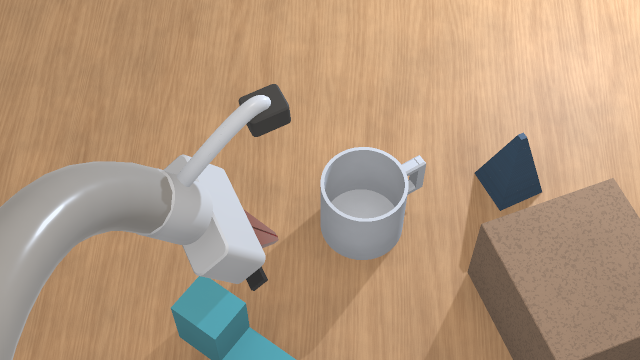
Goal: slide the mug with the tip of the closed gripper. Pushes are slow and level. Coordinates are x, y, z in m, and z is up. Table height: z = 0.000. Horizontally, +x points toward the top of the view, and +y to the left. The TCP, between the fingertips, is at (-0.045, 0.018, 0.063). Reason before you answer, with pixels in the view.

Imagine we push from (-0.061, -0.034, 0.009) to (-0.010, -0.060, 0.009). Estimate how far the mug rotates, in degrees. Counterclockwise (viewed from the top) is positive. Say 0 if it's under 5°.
Center of mass: (367, 204)
Path: (331, 278) to (356, 233)
The line of the push goes through the center of mass.
That leaves almost no lever to turn it.
Answer: 0
